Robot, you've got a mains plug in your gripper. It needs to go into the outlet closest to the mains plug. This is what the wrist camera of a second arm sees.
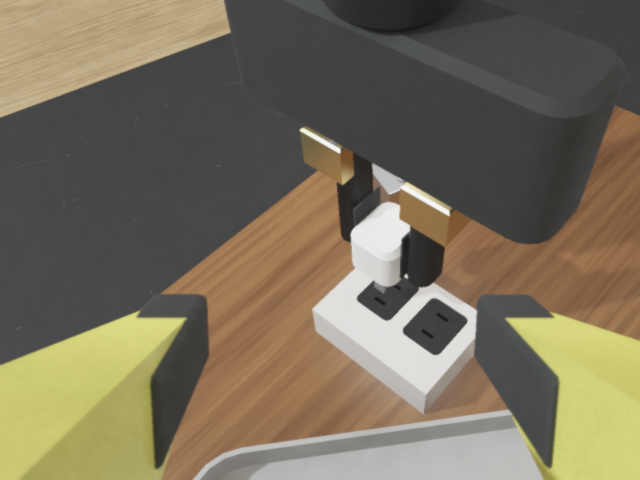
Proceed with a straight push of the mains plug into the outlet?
Yes. It's lined up and straight, so guide it straight in.

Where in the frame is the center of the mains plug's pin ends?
(387, 282)

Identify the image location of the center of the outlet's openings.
(387, 293)

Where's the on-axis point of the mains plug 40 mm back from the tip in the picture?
(388, 233)

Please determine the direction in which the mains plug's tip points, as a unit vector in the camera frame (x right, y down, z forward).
[0.08, 0.63, 0.78]

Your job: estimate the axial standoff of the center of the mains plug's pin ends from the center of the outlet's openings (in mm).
10.6 mm

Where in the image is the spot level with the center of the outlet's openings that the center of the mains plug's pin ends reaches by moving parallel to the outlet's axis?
(387, 293)

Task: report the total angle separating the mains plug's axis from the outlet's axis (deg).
0 deg
